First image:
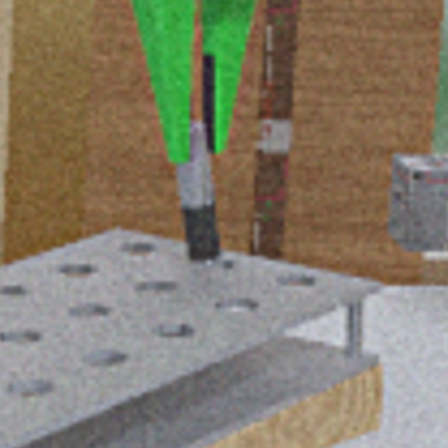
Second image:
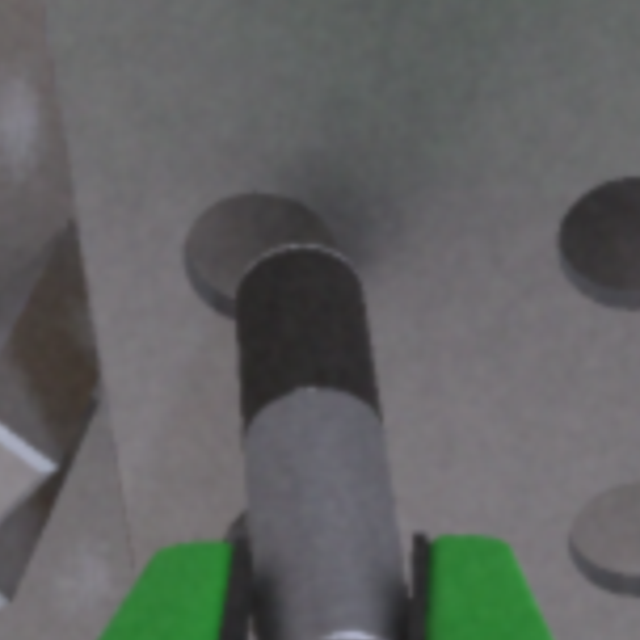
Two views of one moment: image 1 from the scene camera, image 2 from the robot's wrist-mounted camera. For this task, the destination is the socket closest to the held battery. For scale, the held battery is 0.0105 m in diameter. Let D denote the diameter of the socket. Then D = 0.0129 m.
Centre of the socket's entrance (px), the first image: [216, 264]
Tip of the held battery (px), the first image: [205, 257]
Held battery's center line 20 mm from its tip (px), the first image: [197, 198]
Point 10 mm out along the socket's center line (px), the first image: [216, 233]
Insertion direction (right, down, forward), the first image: [0.00, 0.97, 0.26]
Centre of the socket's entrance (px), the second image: [261, 260]
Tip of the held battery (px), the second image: [298, 295]
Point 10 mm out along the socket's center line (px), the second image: [249, 328]
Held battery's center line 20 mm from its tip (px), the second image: [315, 453]
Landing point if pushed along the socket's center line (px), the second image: [301, 278]
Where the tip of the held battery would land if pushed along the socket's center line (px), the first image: [205, 265]
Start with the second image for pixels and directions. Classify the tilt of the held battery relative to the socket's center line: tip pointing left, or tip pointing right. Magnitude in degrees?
8.2 degrees left
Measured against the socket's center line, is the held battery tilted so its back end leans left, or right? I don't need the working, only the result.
Right
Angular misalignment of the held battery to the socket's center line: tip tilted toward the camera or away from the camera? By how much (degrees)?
1.3 degrees toward
